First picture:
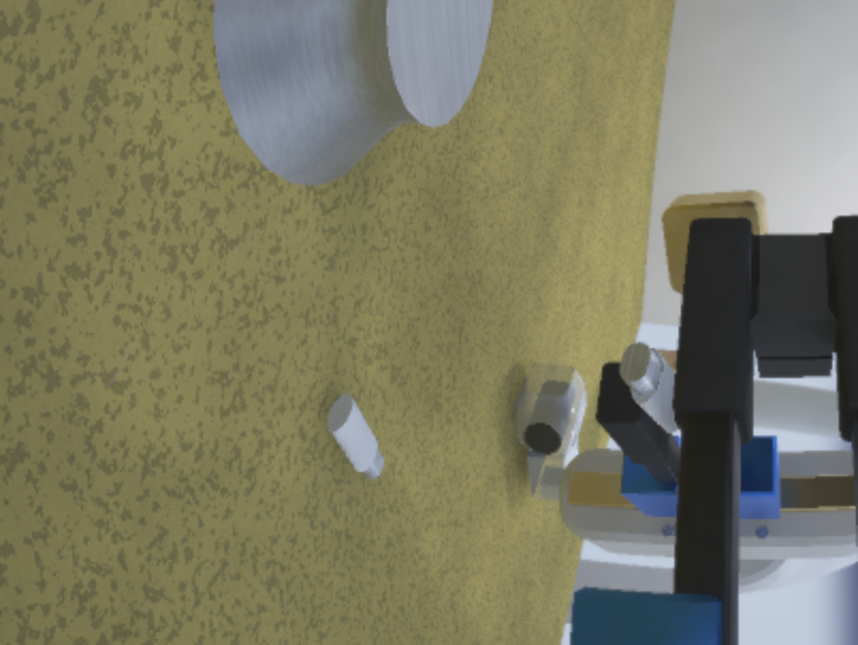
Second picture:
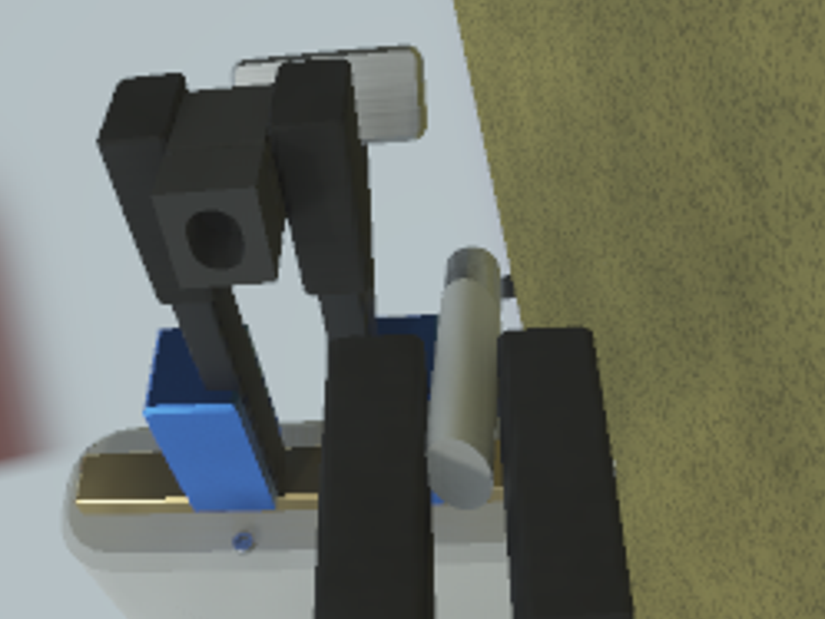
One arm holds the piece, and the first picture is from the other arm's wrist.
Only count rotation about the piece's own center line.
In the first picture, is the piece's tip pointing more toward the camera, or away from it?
Toward

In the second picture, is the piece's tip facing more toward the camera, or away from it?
Away
